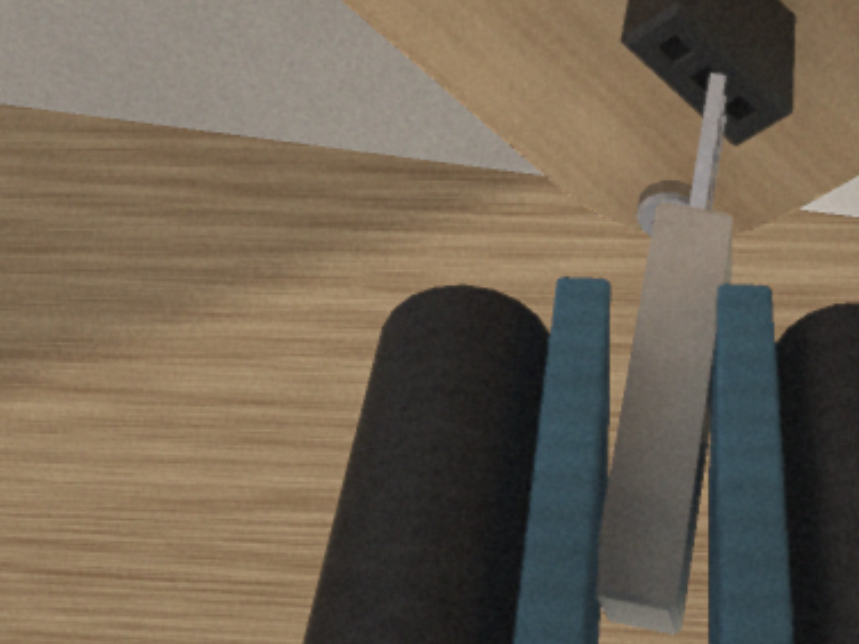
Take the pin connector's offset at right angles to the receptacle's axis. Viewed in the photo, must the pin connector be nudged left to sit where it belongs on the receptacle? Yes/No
Yes
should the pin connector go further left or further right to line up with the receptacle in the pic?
further left
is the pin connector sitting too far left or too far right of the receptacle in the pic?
too far right
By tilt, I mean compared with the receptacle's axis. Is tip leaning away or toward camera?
toward
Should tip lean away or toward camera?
away
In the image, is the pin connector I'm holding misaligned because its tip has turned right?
Yes
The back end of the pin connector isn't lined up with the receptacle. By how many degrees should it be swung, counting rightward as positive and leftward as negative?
+3°
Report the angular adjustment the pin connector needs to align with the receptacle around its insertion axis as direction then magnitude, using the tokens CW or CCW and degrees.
CCW 43
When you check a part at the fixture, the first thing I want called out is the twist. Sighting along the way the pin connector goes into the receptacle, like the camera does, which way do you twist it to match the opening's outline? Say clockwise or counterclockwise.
counterclockwise
